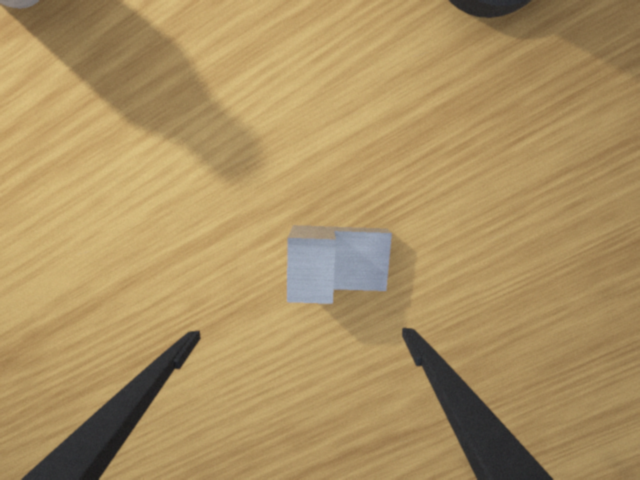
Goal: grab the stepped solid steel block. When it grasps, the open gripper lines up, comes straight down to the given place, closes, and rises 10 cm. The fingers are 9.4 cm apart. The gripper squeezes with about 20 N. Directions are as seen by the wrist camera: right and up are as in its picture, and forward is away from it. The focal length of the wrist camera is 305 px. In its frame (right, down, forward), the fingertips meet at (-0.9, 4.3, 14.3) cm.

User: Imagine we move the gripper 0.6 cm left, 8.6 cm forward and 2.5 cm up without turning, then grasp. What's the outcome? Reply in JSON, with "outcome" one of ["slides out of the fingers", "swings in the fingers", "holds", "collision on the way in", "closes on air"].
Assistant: {"outcome": "holds"}

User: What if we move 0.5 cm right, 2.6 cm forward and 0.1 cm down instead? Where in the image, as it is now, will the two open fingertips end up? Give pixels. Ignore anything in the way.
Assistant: (229, 322) and (398, 319)

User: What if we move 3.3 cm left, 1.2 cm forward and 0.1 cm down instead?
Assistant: (144, 329) and (329, 327)

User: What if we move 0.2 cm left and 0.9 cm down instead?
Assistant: (196, 353) and (397, 350)

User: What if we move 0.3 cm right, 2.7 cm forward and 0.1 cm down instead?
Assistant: (225, 321) and (394, 319)
